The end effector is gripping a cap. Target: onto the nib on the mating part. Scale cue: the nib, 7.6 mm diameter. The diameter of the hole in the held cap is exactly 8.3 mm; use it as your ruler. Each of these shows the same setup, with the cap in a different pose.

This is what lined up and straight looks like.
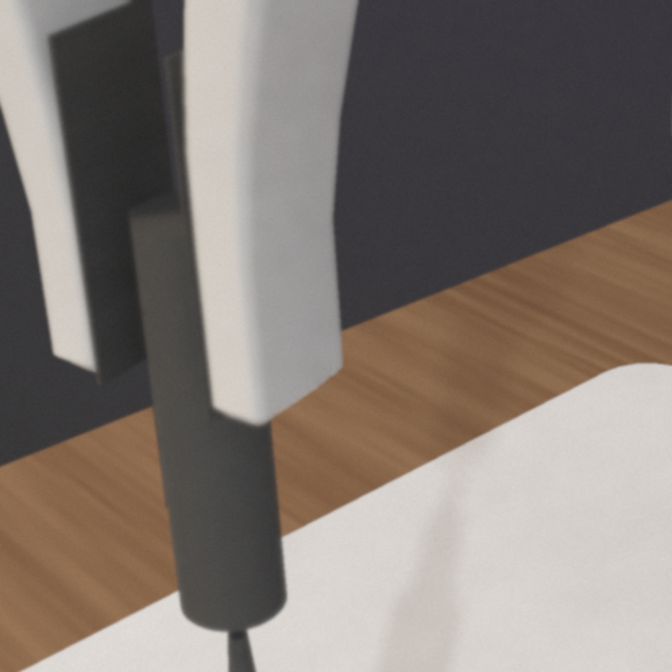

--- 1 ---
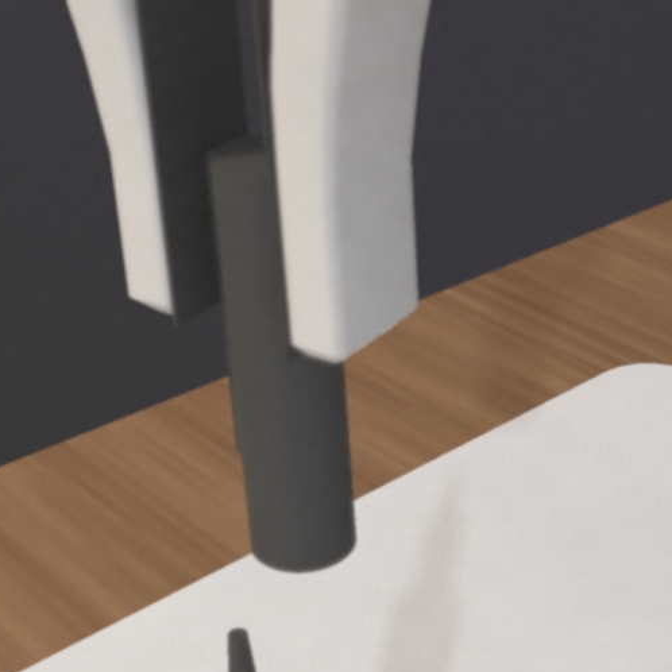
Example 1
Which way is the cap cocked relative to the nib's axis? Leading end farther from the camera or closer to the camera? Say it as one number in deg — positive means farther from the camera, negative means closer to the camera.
0.0

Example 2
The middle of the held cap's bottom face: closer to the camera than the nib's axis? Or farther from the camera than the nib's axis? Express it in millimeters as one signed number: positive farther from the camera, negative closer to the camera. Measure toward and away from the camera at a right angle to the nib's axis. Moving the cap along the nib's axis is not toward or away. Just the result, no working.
4.4

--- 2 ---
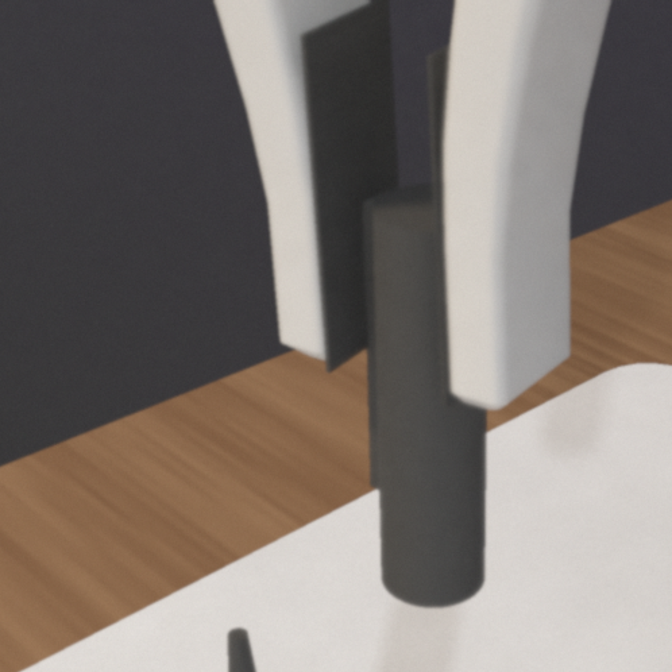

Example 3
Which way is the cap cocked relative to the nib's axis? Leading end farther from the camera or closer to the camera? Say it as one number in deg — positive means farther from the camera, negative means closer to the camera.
1.6

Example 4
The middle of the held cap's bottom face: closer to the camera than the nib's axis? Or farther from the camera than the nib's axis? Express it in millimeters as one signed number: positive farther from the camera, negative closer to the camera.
7.2

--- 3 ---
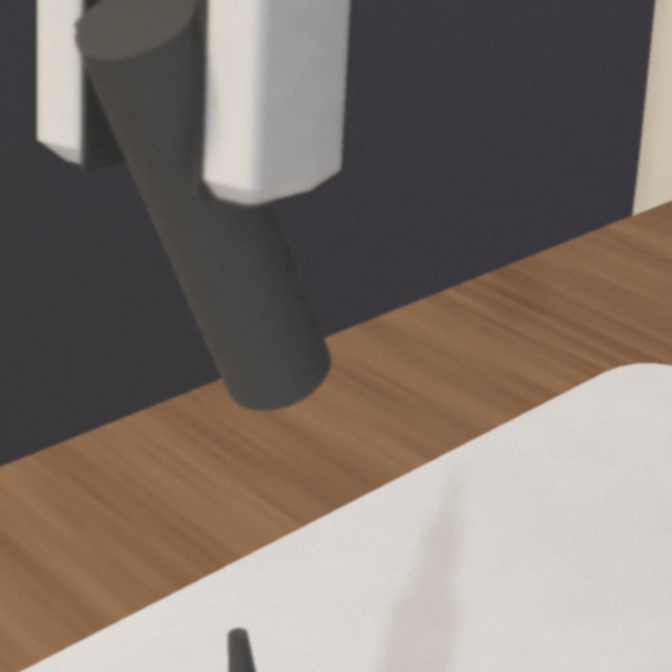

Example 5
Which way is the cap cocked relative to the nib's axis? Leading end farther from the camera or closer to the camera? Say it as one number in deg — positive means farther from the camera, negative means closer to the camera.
14.4

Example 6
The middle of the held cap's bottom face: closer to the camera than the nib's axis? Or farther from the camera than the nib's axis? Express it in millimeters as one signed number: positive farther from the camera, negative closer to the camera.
8.7

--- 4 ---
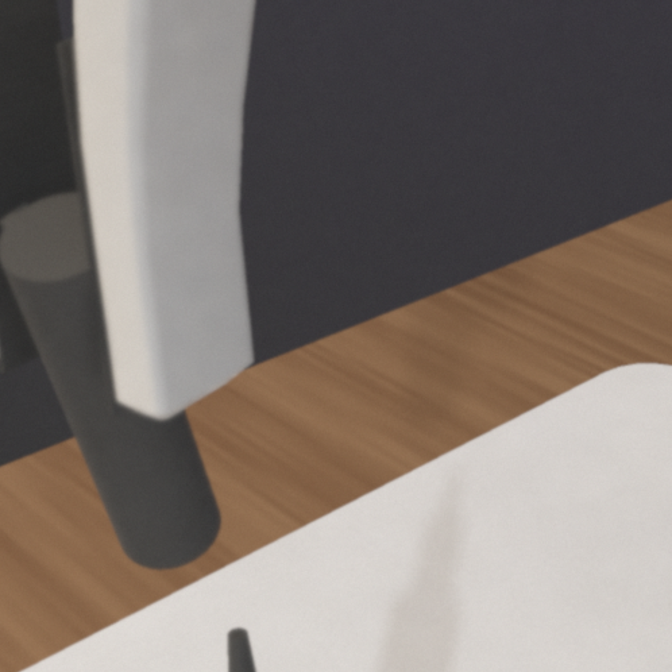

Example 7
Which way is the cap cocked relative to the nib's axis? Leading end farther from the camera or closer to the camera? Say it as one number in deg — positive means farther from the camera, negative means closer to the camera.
19.3

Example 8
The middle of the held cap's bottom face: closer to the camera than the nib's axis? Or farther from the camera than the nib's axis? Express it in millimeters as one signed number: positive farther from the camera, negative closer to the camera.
9.2
